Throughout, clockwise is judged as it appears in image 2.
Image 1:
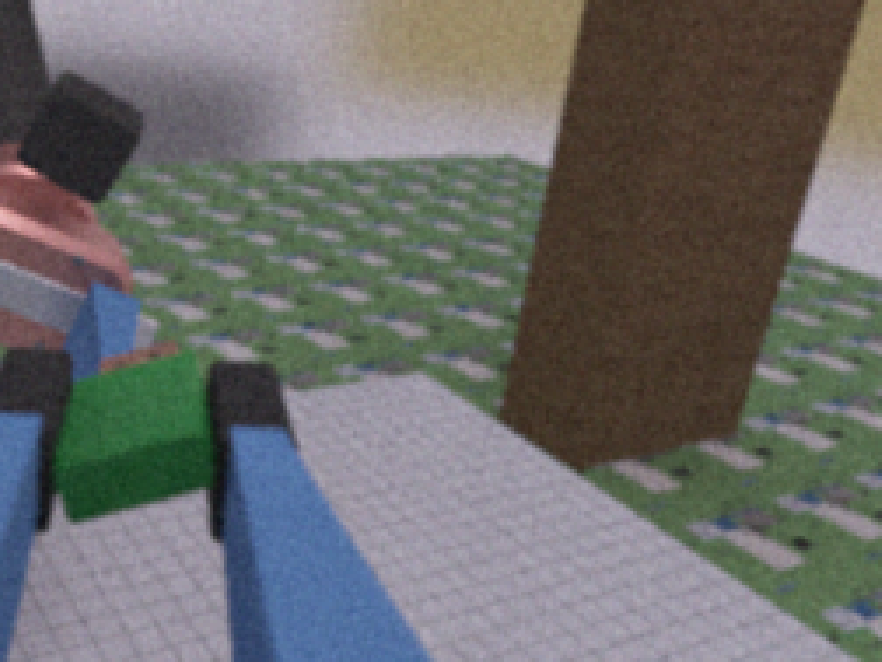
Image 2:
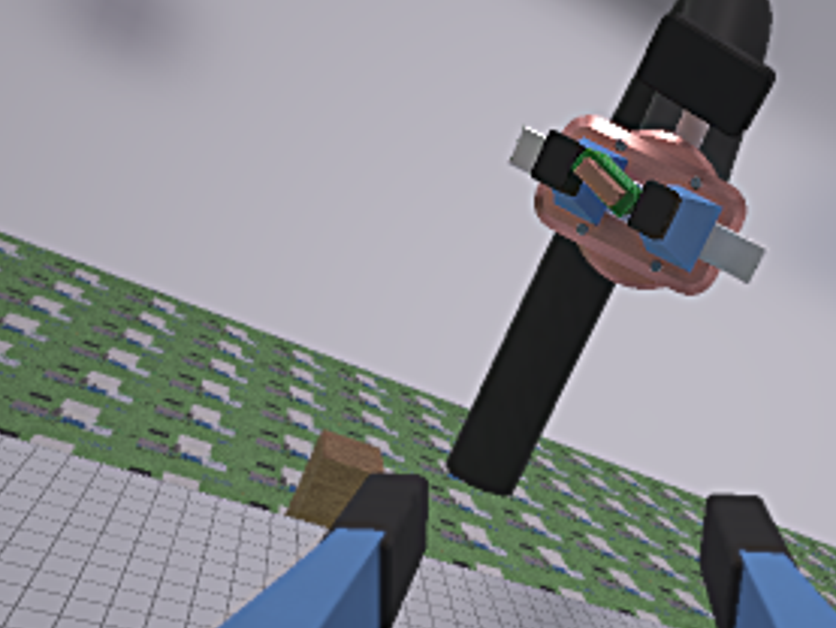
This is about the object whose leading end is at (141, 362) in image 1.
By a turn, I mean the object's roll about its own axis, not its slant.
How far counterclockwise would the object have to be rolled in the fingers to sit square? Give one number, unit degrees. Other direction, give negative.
19.2
